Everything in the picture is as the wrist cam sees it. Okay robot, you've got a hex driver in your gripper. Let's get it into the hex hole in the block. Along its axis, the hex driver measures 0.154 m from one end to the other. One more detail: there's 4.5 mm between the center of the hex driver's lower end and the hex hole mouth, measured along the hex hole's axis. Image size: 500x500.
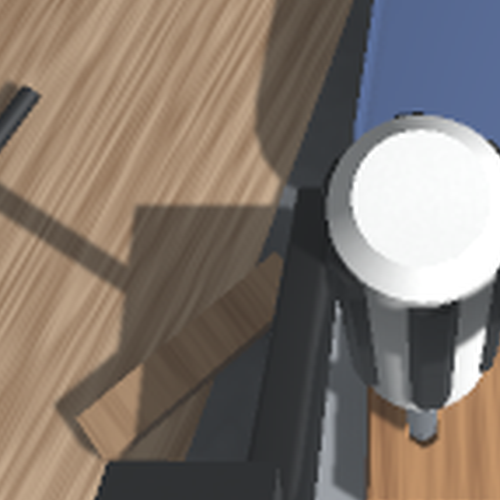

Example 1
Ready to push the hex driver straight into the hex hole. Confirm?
Yes. It's lined up and straight, so guide it straight in.
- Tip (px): [422, 425]
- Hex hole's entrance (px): [422, 429]
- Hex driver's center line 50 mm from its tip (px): [422, 378]
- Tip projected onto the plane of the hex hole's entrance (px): [422, 428]
